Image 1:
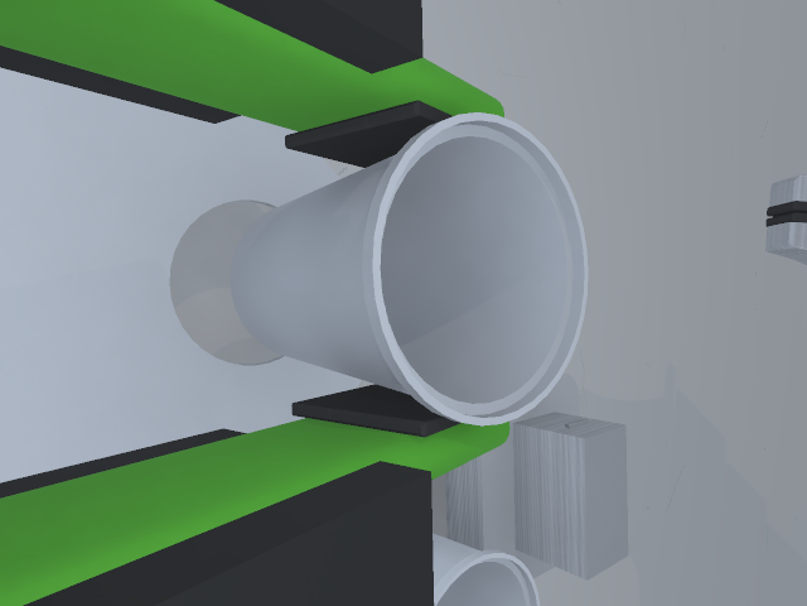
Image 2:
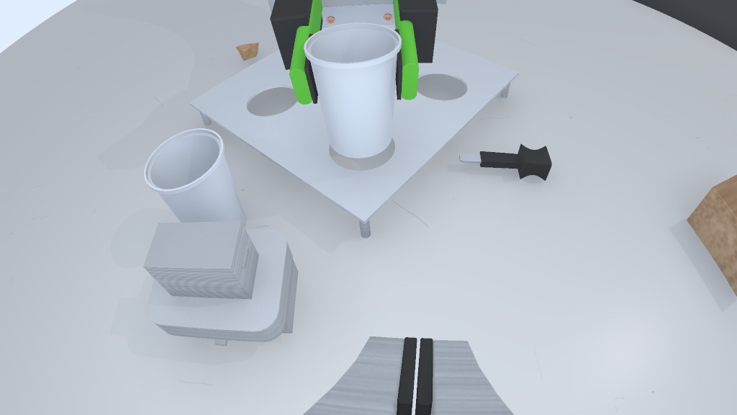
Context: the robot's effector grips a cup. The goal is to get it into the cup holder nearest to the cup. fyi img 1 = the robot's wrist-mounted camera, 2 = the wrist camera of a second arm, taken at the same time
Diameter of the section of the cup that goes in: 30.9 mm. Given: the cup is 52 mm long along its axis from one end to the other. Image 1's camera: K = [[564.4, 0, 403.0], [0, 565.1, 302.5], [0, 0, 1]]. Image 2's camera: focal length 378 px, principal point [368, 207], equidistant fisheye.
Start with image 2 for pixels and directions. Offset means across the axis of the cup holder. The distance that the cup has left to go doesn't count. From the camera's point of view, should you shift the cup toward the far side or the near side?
The far side

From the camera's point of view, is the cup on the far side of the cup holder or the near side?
The near side
